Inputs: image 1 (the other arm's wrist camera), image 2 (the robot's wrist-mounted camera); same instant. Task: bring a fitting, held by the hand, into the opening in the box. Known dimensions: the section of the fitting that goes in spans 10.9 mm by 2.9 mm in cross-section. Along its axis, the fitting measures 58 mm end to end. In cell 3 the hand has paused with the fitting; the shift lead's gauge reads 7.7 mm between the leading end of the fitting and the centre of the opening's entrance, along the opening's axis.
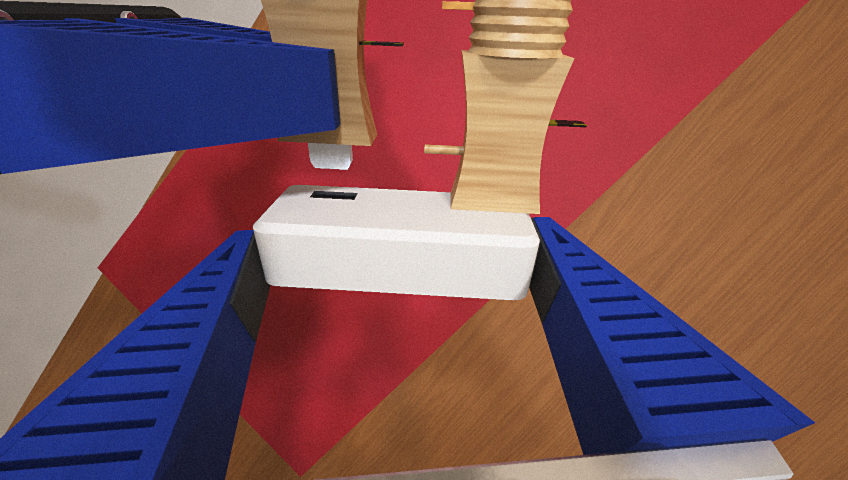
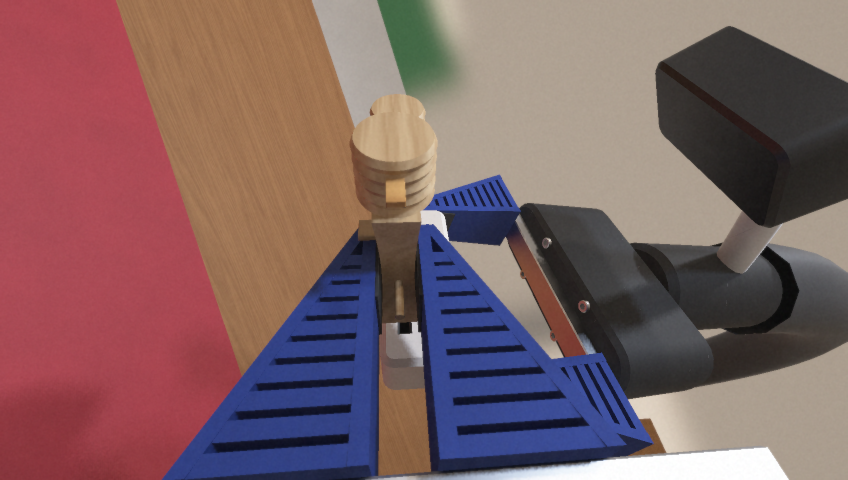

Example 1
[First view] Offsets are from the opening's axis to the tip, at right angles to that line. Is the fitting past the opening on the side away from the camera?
Yes
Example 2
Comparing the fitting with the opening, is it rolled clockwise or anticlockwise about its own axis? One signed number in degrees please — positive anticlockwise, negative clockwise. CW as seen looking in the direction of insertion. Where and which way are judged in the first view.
0
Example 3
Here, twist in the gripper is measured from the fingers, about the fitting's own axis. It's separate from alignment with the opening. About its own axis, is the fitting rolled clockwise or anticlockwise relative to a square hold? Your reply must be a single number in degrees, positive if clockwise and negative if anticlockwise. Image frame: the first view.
0
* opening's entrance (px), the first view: (334, 195)
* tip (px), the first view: (332, 167)
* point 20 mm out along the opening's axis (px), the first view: (326, 122)
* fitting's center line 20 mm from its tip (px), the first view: (324, 89)
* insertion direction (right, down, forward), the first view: [-0.03, 0.85, 0.52]
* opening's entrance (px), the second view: (404, 316)
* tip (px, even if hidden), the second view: (399, 303)
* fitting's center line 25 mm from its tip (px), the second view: (397, 248)
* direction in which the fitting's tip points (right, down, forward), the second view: [-0.03, 0.70, 0.71]
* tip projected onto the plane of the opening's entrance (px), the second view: (399, 317)
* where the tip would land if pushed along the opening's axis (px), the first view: (335, 193)
